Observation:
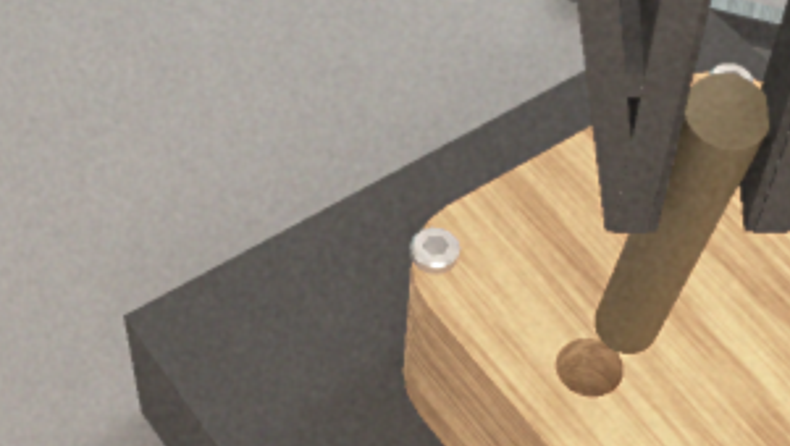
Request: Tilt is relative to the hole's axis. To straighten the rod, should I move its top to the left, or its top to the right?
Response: Top to the left
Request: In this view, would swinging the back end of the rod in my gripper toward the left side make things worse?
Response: No
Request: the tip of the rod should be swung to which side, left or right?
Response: right
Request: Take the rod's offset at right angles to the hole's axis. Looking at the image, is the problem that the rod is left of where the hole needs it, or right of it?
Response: It's right of it.
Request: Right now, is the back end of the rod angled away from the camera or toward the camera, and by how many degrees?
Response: Toward the camera, 11 degrees
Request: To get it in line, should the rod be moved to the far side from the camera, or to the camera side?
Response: To the camera side, 1.9 mm.
